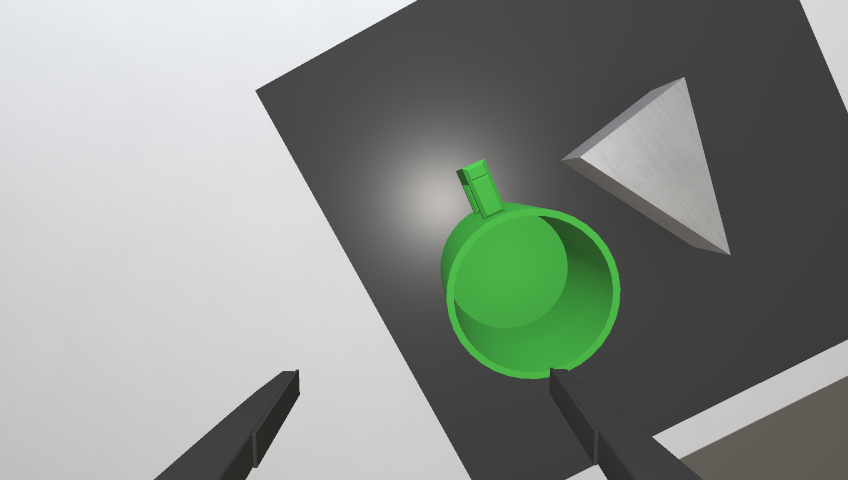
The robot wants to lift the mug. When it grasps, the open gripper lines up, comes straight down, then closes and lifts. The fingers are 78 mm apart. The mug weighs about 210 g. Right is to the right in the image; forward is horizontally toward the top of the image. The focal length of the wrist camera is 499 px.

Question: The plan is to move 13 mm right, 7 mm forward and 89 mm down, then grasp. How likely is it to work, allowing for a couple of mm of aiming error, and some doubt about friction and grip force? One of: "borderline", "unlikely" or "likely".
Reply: borderline

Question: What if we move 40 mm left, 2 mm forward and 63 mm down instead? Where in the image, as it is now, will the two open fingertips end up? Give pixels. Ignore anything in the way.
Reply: (242, 321) and (421, 320)

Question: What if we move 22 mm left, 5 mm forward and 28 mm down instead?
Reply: (258, 339) and (470, 338)

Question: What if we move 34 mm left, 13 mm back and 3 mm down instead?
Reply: (195, 417) and (439, 415)

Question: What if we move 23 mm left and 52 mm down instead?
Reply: (274, 332) and (461, 331)
